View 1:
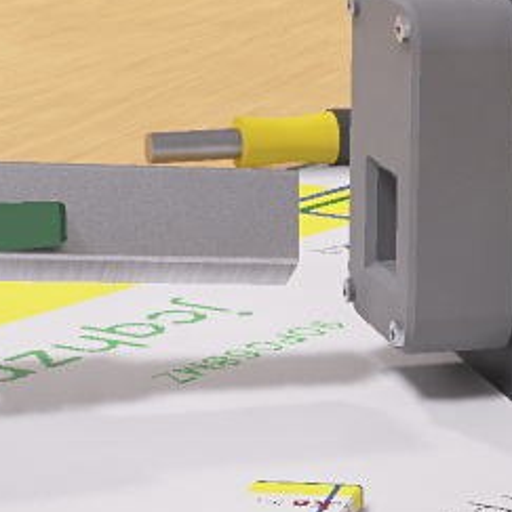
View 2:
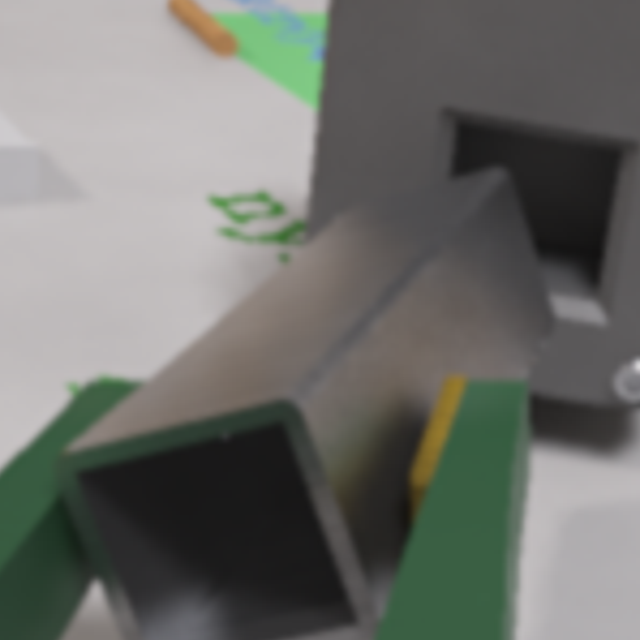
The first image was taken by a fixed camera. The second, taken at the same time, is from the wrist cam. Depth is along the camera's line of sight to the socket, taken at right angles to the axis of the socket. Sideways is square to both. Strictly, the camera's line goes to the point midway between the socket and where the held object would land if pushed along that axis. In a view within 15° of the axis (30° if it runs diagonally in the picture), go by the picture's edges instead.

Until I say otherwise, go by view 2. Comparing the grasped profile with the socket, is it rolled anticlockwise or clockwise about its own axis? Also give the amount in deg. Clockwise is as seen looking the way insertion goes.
anticlockwise, 27°
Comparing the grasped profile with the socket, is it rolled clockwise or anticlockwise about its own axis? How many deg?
anticlockwise, 27°
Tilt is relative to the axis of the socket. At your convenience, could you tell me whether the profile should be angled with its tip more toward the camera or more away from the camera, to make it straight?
Toward
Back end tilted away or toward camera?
toward
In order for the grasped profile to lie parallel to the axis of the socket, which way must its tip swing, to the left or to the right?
left
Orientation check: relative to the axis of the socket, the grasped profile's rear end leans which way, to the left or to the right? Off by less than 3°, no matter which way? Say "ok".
left
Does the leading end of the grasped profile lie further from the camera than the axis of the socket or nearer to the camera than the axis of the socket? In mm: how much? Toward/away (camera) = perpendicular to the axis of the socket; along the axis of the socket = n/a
further, 2.6 mm
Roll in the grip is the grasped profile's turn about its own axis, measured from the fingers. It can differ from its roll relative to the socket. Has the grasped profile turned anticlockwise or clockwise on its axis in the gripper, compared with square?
anticlockwise
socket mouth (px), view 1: (380, 223)
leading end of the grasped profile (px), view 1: (292, 228)
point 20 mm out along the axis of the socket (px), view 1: (283, 228)
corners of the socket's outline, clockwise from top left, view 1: (368, 165), (394, 183), (393, 283), (366, 261)
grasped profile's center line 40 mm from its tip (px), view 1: (88, 223)
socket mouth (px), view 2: (526, 218)
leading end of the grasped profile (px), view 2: (451, 268)
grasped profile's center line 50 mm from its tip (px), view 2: (312, 435)
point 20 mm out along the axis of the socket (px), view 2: (507, 277)
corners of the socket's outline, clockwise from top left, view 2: (454, 125), (622, 154), (596, 308), (433, 280)
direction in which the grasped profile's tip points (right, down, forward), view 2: [0.09, -0.28, 0.96]
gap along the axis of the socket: 16.6 mm
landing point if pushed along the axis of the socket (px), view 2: (471, 219)
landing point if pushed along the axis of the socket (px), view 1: (372, 223)
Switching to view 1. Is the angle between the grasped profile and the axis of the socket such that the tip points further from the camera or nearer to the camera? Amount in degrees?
nearer, 5°
